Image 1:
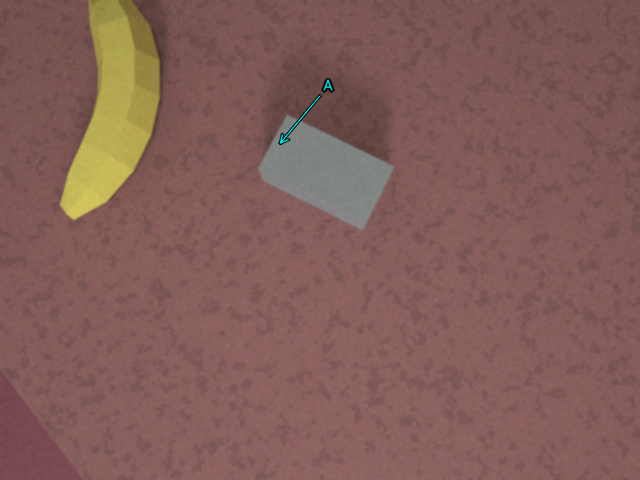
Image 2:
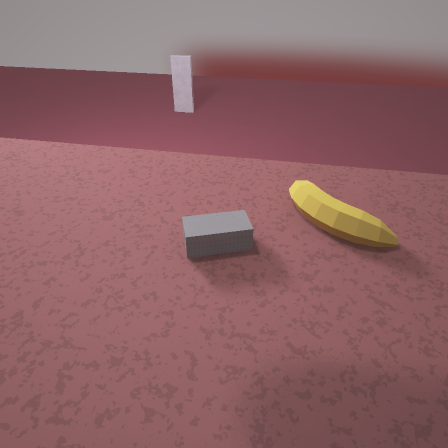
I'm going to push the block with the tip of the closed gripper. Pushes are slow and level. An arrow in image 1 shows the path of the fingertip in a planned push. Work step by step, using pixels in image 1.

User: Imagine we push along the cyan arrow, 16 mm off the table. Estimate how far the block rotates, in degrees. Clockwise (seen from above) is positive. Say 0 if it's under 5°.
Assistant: Center of mass: (326, 174)
Path: (319, 95) to (280, 143)
Looking along the push, its line passes 28 mm right of the center of mass.
Pushing on the right turns it counterclockwise.
Answer: -31
